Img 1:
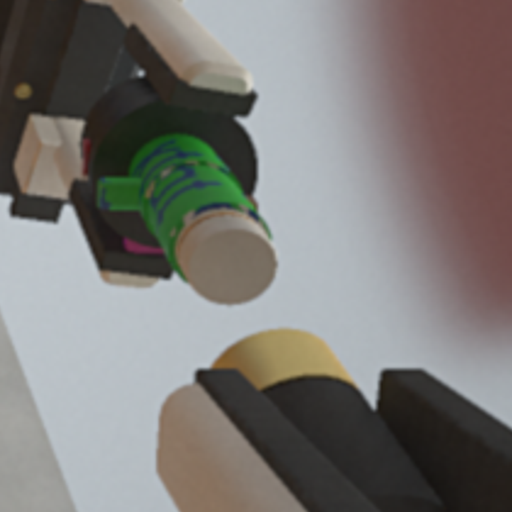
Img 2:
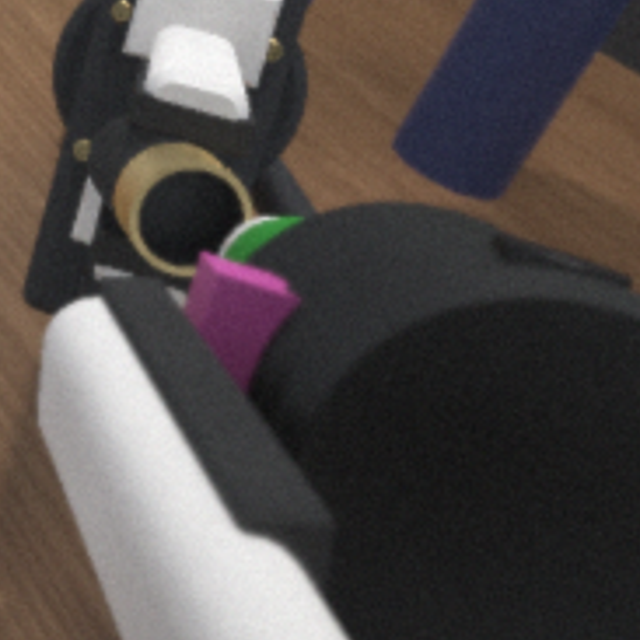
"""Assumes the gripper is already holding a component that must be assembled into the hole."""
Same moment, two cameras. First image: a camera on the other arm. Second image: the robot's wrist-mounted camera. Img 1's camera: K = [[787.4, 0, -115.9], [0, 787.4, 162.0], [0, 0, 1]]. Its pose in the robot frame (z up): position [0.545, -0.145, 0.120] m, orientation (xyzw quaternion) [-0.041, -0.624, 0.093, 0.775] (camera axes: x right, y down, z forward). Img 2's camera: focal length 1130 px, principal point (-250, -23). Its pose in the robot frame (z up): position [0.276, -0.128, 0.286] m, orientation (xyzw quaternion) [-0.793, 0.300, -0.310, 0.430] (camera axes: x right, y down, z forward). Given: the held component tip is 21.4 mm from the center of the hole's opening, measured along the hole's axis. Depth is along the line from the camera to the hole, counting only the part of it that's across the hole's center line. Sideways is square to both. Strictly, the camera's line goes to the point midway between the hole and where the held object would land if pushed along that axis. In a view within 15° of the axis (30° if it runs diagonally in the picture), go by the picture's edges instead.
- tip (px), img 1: (232, 267)
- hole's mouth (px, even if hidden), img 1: (269, 377)
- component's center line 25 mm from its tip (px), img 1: (196, 212)
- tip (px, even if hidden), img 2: (275, 270)
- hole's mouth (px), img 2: (190, 219)
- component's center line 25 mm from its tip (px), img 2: (330, 325)
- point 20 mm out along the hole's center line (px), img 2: (238, 273)
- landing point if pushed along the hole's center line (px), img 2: (219, 212)
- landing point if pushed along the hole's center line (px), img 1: (289, 357)
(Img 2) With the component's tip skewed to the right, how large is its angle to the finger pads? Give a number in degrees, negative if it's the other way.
11
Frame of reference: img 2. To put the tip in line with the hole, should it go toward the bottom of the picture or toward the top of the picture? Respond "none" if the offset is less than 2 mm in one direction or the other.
none
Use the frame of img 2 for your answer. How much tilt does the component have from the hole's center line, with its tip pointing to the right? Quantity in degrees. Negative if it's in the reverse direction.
8
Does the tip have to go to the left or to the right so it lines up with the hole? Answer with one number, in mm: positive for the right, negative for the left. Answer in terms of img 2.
-4.2
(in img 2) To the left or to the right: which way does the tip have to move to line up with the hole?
left
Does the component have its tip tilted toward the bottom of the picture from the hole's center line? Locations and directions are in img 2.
yes
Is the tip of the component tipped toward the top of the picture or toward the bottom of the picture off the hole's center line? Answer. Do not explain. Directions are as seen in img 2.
down
